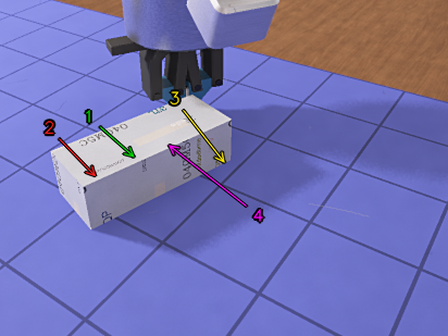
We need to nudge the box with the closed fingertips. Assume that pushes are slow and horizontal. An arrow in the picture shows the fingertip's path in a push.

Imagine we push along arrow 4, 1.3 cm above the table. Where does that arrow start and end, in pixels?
From [246, 206] to [169, 145]

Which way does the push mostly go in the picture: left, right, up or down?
left

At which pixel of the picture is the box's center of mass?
[146, 155]

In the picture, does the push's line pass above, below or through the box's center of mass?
Above it

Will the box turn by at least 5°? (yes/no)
yes
